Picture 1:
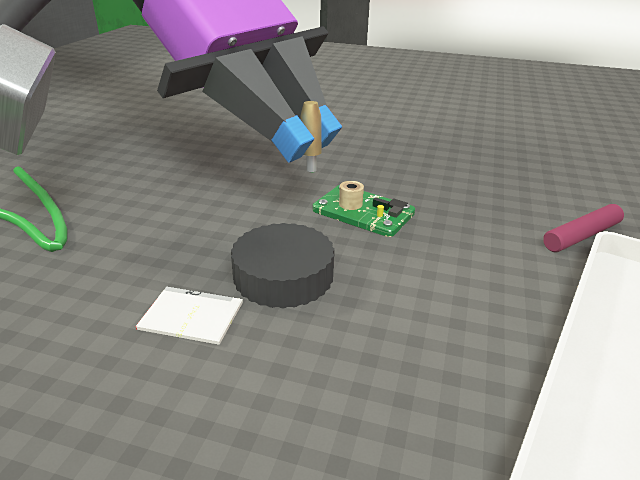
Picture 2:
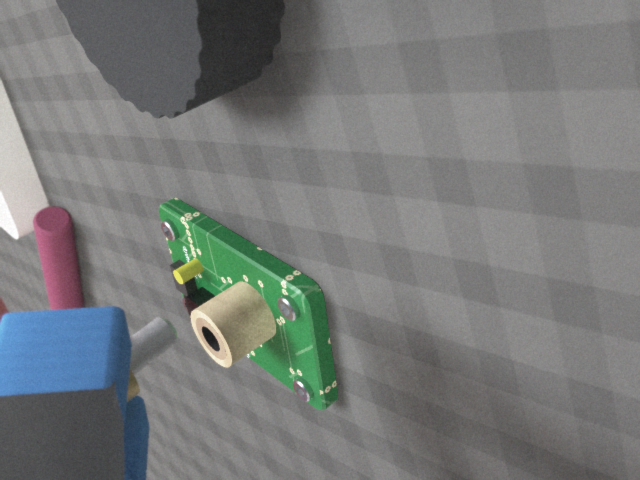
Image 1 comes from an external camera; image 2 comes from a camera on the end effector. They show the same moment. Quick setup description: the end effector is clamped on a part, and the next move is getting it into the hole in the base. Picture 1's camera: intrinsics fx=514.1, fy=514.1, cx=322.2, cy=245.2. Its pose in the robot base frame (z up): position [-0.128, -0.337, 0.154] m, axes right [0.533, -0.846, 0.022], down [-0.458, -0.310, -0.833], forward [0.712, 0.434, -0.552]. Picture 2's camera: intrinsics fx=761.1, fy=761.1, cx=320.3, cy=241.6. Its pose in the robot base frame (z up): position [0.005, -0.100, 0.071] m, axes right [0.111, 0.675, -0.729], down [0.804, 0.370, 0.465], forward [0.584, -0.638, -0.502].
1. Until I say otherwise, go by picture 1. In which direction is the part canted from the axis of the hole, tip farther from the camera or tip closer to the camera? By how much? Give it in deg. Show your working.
If it were straight, the part would be seen about 65° from end-on
It's seen about 69° from end-on
Its back end leans 69 - 65 = 4° farther from the camera, so its tip points closer to the camera
=> closer, 4°

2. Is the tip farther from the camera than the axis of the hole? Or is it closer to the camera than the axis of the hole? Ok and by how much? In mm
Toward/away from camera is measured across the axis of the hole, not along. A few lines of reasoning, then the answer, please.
Picture 1: tip at (311, 171), hole at (351, 186)
Picture 2: tip at (170, 327), hole at (210, 338)
Let g be the gap along the axis, d the offset away from picture 1's camera, and s the offset to the right in picture 1
s ≈ -23.2 mm
In picture 1 it looks 6.8 mm out along the axis: 0.89 g + 0.45 d + 0.02 s = 6.8
In picture 2 it looks -5.5 mm across the axis (down is positive): 0.97 d - 0.24 s = -5.5
Solving: g = 13.9 mm, d = -11.4 mm
=> closer, 11.4 mm
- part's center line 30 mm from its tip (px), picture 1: (310, 117)
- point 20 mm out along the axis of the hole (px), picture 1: (353, 154)
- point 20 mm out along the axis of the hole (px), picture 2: (129, 392)
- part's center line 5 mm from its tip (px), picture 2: (147, 344)
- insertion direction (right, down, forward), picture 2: [0.73, -0.46, 0.50]
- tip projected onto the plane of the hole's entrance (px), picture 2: (233, 287)
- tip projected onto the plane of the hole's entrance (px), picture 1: (311, 193)

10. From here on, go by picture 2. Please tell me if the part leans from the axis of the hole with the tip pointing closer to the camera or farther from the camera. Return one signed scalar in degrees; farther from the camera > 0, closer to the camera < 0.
1
